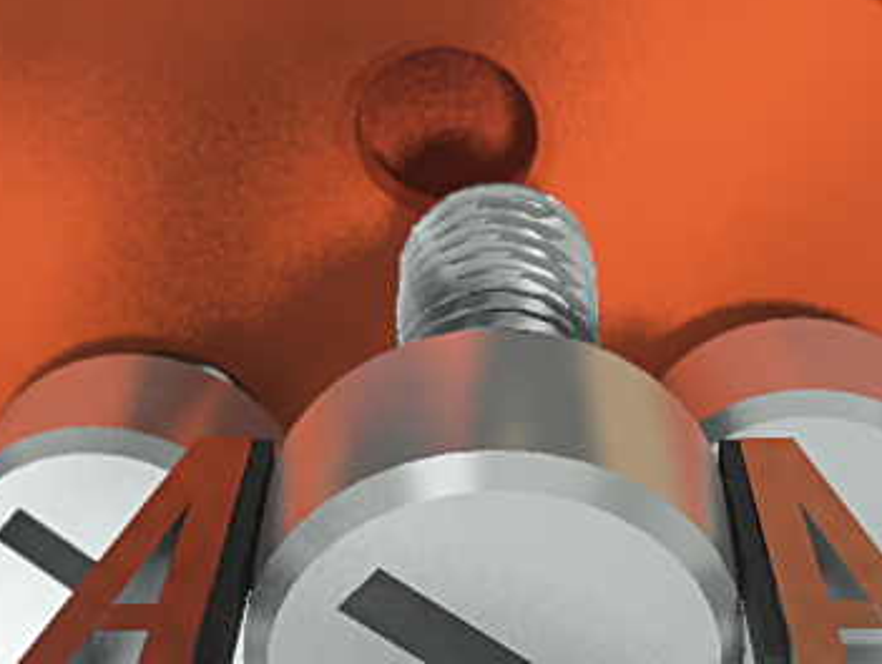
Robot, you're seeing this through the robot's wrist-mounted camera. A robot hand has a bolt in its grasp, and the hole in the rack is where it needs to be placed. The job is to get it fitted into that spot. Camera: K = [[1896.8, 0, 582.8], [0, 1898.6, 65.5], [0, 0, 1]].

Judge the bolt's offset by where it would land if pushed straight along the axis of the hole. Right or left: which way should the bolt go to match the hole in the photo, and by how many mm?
Left, 8.4 mm

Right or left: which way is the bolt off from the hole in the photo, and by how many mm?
Right, 8.4 mm

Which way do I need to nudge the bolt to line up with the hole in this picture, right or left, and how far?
Left, 8.4 mm

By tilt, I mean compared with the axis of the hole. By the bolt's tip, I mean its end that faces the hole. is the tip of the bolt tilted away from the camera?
no

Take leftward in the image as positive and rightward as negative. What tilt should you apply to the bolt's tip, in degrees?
-4.8°

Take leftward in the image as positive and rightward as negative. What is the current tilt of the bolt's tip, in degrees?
4.8°

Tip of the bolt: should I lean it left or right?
Right.

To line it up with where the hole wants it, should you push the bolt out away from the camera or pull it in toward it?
Pull in
